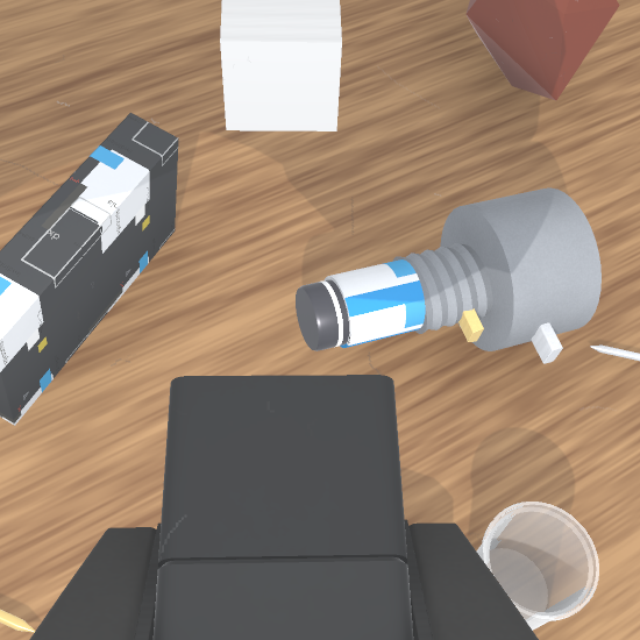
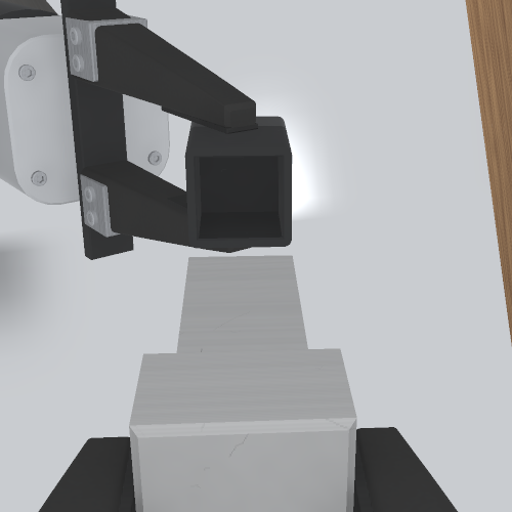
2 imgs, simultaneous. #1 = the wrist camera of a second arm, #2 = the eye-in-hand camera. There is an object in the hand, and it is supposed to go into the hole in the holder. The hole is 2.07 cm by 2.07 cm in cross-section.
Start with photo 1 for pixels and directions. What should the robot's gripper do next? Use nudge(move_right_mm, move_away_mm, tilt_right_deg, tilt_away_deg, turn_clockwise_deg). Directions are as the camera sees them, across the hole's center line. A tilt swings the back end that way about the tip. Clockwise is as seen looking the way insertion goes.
nudge(0.0, 0.0, 0, 0, 0)

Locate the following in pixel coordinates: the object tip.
(281, 88)

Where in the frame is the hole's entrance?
(283, 429)

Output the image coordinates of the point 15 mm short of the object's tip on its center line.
(281, 25)

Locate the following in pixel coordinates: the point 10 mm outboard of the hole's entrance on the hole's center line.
(282, 361)

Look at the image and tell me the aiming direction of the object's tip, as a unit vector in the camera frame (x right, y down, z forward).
[0.03, 0.84, -0.55]

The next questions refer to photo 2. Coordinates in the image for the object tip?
(241, 303)

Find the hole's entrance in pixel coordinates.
(239, 198)

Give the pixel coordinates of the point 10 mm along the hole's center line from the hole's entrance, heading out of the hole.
(240, 212)

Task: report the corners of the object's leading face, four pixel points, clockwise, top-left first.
(188, 257), (292, 255), (292, 346), (193, 349)

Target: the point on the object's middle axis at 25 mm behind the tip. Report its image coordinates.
(243, 371)

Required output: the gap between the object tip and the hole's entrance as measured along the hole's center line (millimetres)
60.6

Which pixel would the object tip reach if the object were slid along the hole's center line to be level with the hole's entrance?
(239, 198)

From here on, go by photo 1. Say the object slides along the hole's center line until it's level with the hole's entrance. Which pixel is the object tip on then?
(283, 429)
